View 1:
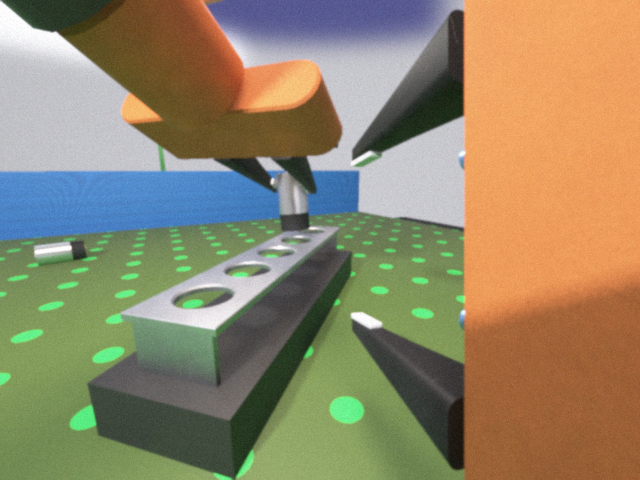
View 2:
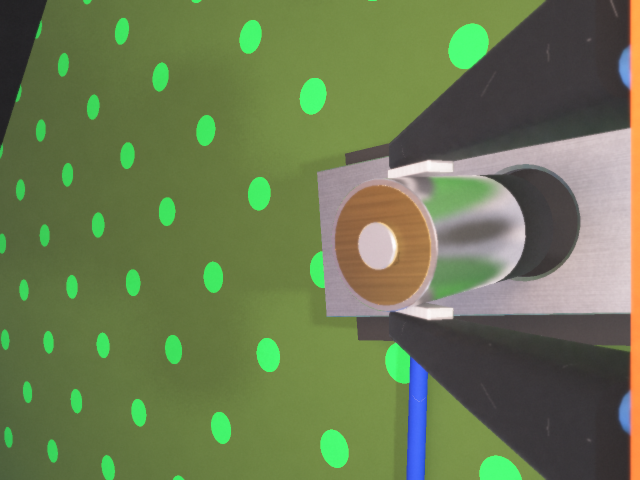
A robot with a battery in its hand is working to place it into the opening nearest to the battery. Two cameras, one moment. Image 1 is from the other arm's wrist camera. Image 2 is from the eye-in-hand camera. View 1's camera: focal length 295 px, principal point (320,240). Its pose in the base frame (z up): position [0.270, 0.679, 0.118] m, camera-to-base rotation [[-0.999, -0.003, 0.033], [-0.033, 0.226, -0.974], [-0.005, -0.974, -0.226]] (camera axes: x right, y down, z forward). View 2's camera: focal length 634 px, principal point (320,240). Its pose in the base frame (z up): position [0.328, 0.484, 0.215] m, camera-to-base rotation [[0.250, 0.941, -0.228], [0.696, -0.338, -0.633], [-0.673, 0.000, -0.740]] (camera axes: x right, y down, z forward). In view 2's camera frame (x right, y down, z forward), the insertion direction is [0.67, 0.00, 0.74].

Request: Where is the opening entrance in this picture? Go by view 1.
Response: (296,239)
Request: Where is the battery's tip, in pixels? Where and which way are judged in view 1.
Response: (295,229)
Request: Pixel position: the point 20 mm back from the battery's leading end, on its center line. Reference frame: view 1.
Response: (293,207)
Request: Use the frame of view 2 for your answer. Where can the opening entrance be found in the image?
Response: (520,222)
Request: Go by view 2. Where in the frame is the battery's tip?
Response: (503,226)
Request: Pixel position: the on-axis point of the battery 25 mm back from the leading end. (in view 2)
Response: (449,234)
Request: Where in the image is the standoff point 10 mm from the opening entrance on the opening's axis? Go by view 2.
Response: (503,221)
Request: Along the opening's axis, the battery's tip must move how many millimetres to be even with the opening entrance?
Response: 9 mm
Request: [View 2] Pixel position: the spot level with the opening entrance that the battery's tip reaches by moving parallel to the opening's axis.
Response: (519,226)
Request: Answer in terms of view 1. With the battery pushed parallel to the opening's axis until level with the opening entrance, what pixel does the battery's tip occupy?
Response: (295,239)
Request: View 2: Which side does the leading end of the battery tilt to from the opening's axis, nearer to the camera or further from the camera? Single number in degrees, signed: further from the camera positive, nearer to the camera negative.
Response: -1.1
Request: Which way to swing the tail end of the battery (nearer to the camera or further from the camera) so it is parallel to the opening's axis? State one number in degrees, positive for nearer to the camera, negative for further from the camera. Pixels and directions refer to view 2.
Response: +1.1
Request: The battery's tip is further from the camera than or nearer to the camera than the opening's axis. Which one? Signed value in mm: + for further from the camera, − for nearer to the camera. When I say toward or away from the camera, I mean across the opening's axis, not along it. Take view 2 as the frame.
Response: 0
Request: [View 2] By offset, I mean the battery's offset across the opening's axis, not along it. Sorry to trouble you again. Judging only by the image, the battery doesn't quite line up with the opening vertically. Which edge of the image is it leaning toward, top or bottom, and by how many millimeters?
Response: Bottom, 1 mm
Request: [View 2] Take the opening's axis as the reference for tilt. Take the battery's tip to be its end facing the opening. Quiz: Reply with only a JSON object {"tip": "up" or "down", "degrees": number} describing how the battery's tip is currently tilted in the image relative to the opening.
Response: {"tip": "up", "degrees": 5.3}
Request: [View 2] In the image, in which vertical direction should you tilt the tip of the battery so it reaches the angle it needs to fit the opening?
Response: Down
